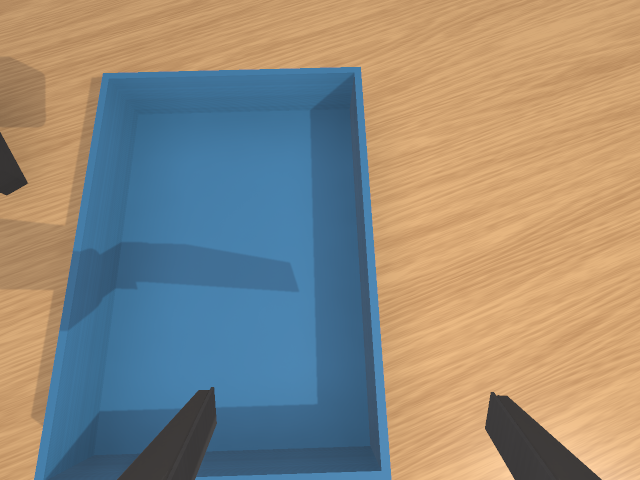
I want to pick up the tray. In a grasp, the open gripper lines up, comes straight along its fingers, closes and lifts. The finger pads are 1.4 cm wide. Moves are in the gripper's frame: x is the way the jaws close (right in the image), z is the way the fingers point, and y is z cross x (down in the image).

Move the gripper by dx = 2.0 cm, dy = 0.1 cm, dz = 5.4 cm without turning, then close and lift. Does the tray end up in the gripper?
No

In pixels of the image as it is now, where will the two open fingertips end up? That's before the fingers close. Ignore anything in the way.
(293, 324) and (475, 327)

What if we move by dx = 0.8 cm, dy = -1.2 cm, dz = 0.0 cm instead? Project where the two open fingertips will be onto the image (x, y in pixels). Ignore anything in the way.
(240, 373) and (519, 378)
